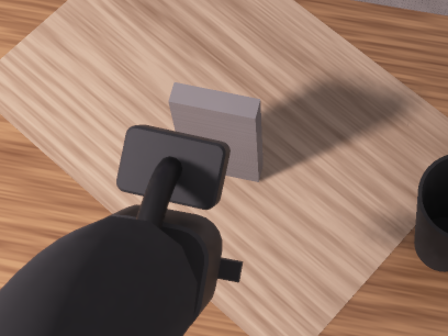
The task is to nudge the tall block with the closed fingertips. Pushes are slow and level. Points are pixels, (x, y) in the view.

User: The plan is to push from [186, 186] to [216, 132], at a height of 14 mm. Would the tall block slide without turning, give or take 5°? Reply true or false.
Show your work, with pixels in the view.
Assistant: In the view, it goes mostly up.
The center of mass is at [219, 135]. Projected to the push's height, it's at [222, 159].
The push's line passes left of the center of mass.
Pushing up, left of the center of mass, turns it clockwise.
Answer: false
